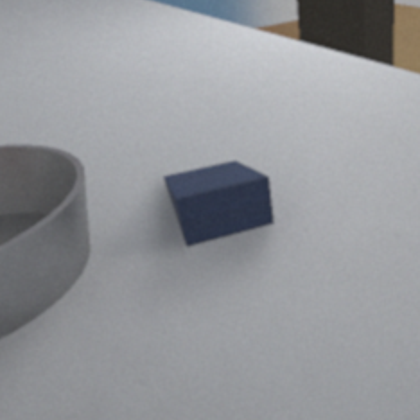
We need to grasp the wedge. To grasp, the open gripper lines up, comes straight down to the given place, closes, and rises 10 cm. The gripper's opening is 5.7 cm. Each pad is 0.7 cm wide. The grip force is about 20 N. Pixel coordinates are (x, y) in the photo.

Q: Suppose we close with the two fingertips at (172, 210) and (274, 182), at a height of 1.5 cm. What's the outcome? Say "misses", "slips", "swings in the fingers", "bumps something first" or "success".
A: success
